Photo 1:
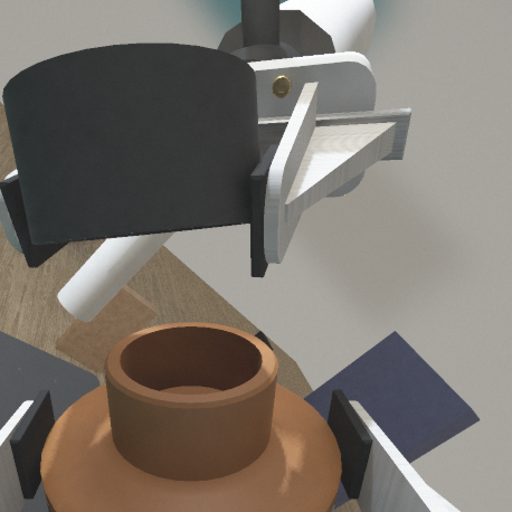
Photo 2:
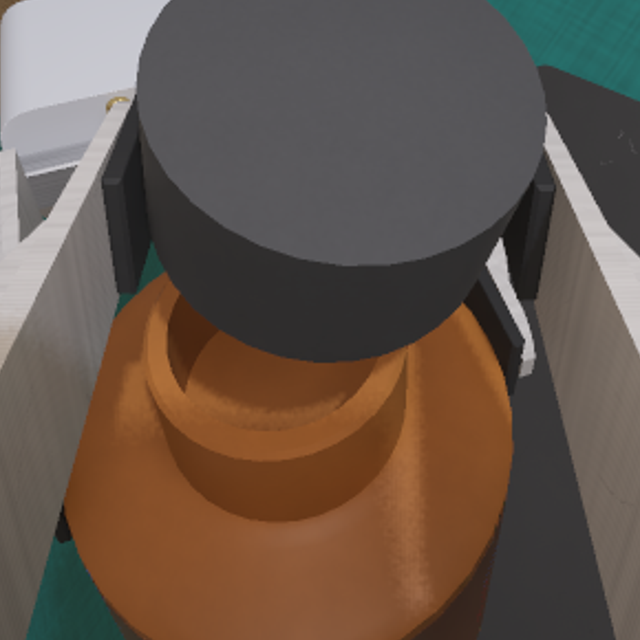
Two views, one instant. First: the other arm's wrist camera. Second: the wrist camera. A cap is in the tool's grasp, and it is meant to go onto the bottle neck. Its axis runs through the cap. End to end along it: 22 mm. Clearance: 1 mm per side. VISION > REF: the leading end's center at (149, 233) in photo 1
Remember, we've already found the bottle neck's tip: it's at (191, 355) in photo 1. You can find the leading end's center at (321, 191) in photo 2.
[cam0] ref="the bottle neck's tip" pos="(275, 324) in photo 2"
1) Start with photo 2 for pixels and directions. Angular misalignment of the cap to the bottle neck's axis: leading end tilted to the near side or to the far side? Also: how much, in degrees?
far side, 11°
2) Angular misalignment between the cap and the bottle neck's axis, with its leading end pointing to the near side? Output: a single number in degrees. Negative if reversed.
-11
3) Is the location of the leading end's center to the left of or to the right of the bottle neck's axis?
right
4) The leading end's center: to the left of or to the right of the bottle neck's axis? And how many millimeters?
right, 7.8 mm
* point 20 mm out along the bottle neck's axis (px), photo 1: (191, 263)
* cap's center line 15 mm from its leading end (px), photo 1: (138, 145)
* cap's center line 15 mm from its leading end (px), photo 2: (336, 119)
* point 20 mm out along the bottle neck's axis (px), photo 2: (262, 232)
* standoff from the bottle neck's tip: 25.5 mm
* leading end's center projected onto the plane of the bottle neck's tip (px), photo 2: (330, 313)
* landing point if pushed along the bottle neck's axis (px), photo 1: (155, 353)
